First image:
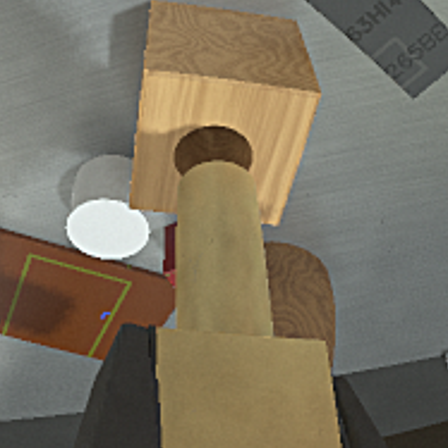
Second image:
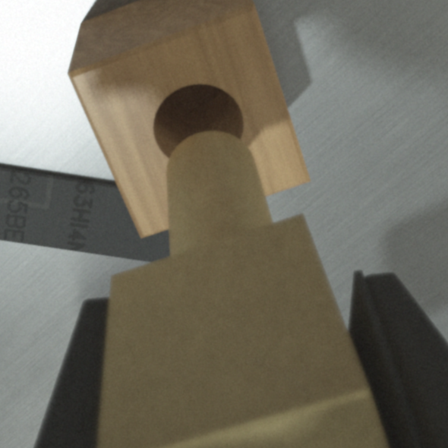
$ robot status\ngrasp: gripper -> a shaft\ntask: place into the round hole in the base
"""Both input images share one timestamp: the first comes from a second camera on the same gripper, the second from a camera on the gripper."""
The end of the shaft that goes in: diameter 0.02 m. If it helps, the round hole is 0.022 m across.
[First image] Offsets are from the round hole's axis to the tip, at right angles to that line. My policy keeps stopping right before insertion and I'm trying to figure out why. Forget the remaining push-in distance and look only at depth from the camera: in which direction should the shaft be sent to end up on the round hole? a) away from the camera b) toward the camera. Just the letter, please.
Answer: a
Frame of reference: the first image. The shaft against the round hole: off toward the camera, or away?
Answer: toward the camera
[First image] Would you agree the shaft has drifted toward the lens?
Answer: Yes
